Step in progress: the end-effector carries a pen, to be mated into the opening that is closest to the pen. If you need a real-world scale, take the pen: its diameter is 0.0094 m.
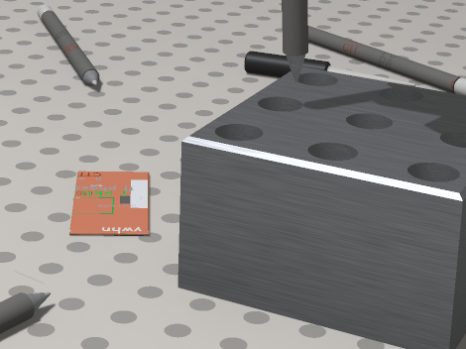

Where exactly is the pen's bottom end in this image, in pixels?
(296, 81)
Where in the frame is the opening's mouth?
(280, 104)
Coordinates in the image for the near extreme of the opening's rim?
(279, 111)
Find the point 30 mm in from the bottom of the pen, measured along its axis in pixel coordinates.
(294, 5)
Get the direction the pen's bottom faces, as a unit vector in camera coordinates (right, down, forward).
[0.04, 0.93, 0.36]
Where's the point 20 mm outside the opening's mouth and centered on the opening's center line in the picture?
(282, 53)
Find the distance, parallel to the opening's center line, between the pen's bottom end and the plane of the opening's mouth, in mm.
10.7 mm
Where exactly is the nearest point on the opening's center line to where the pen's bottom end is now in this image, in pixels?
(281, 76)
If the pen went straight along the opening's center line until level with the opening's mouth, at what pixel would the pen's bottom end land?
(294, 109)
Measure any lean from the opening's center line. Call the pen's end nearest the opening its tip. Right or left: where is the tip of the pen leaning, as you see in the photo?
right
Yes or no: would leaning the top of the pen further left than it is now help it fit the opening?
no
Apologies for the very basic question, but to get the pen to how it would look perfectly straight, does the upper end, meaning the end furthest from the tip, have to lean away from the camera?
Yes
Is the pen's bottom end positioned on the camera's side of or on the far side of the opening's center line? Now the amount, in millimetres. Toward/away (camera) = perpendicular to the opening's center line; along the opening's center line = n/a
Camera's side, 4.9 mm
